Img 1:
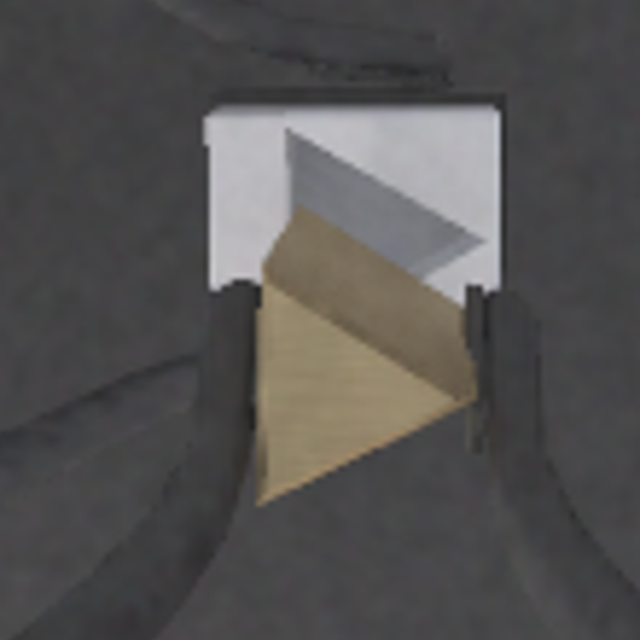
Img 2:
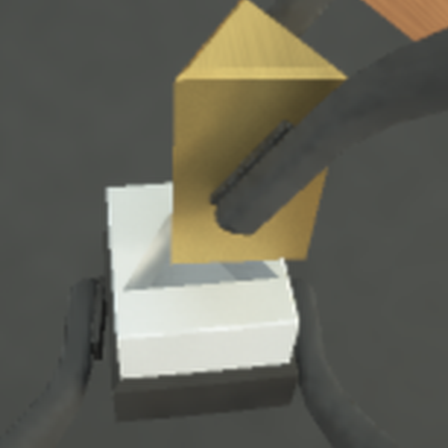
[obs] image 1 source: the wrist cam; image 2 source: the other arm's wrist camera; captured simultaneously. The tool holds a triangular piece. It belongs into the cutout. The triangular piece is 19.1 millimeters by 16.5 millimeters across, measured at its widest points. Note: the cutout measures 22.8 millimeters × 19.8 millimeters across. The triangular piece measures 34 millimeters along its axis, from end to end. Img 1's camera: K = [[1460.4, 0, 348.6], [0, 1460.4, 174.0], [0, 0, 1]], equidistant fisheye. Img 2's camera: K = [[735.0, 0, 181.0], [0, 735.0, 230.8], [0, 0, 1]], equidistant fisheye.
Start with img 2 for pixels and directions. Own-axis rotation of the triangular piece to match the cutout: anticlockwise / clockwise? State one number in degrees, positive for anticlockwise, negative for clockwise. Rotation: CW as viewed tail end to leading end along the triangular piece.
3

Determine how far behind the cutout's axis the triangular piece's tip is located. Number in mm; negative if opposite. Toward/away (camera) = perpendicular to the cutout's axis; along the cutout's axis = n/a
1

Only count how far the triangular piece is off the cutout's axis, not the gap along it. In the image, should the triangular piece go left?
Yes

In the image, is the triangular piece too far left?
No
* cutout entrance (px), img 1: (354, 242)
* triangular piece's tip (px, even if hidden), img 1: (353, 301)
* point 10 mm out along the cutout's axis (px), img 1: (351, 259)
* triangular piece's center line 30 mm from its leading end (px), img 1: (333, 380)
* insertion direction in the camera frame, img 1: [0.03, -0.11, 0.99]
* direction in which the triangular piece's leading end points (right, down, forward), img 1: [0.05, -0.12, 0.99]
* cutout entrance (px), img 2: (196, 249)
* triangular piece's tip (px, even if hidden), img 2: (234, 235)
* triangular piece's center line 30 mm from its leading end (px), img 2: (253, 71)
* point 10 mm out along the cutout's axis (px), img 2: (198, 202)
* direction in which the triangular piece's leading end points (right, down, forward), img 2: [-0.02, 0.64, 0.77]
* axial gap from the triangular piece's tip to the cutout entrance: 3 mm
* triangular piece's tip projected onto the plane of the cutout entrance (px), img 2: (232, 246)
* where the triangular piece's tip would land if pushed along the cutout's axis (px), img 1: (354, 296)
